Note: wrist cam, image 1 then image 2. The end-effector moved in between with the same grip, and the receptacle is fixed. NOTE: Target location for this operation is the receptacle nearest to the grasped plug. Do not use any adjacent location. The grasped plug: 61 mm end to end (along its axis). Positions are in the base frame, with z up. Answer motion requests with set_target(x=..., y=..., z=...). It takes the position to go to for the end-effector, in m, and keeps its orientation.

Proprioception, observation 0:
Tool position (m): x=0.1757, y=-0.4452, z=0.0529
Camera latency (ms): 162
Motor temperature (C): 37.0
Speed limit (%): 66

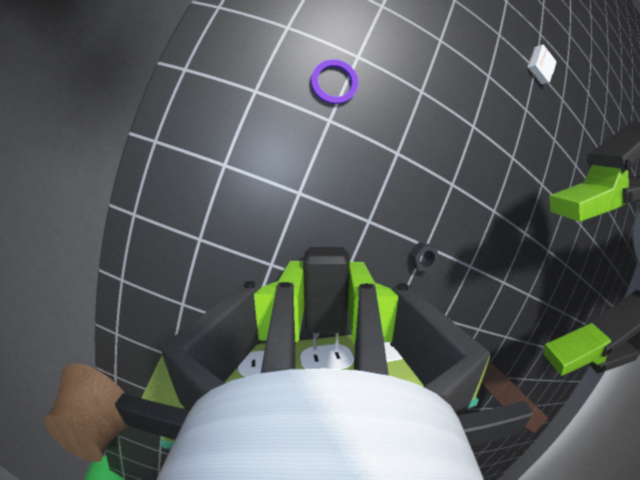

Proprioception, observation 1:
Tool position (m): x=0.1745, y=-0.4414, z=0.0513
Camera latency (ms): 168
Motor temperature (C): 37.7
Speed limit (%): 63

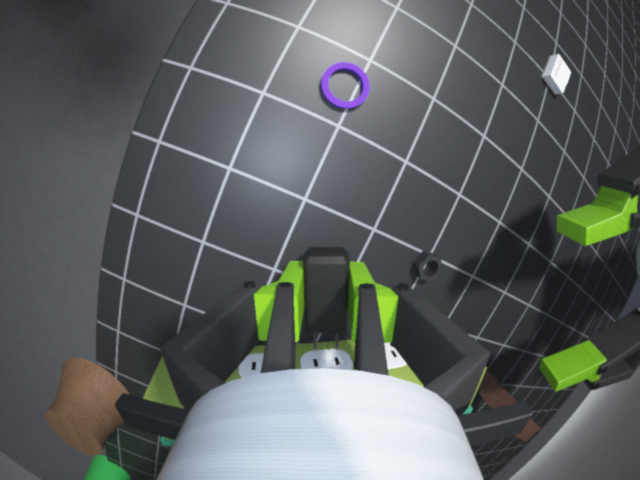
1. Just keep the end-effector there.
set_target(x=0.1745, y=-0.4414, z=0.0513)
